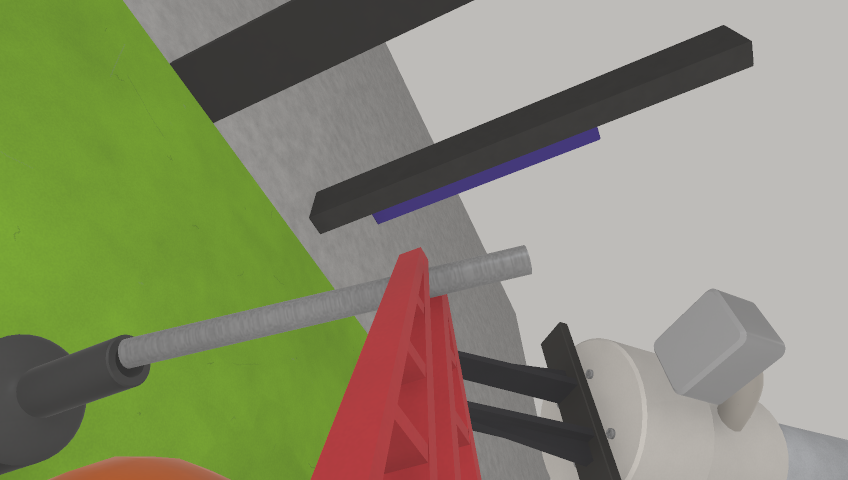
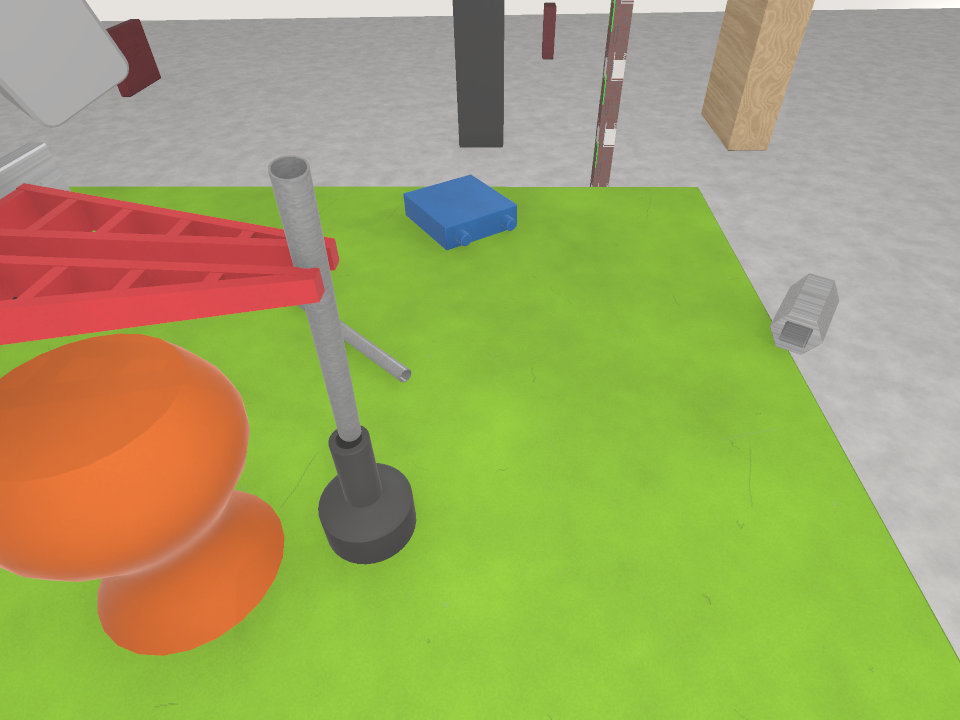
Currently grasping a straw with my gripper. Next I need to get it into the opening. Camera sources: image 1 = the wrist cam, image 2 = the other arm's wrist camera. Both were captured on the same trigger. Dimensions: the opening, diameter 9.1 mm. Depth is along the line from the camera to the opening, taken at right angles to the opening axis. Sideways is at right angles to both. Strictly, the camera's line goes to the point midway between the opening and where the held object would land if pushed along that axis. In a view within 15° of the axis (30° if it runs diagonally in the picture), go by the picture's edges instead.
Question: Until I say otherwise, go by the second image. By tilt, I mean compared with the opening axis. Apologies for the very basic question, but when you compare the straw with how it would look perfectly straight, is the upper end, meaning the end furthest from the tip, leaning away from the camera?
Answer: No

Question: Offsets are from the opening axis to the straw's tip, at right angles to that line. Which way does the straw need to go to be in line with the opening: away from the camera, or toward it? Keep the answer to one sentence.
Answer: It needs to go toward the camera.

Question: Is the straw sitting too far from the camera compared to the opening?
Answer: Yes

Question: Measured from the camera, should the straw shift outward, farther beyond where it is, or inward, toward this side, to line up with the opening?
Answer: Inward

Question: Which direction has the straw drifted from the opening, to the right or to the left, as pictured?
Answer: It has drifted to the right.

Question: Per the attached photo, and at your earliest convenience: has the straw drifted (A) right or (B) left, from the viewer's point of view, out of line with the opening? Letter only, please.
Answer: A

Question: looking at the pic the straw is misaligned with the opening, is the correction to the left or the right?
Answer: to the left
